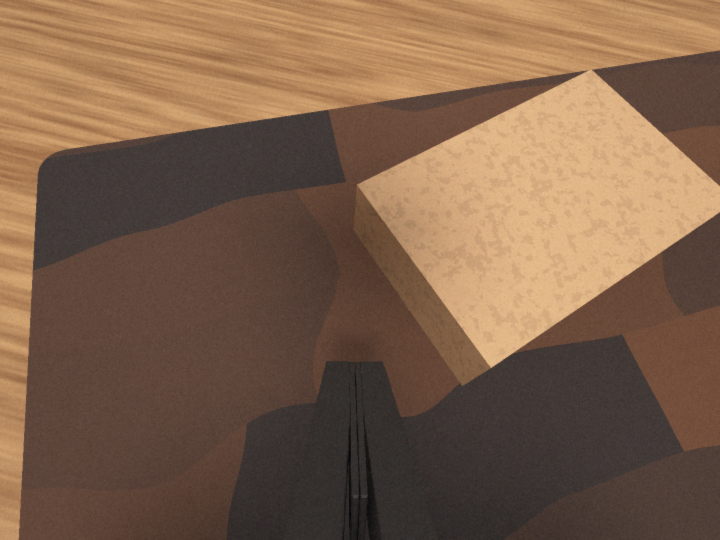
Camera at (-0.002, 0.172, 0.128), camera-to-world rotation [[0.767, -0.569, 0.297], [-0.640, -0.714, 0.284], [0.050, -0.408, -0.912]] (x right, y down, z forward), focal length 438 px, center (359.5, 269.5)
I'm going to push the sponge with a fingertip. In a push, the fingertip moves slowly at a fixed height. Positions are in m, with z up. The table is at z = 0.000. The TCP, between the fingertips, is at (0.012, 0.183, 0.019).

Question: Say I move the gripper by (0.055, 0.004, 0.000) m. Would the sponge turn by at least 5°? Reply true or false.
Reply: false

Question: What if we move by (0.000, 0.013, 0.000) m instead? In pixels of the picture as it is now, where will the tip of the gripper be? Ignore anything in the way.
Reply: (320, 343)
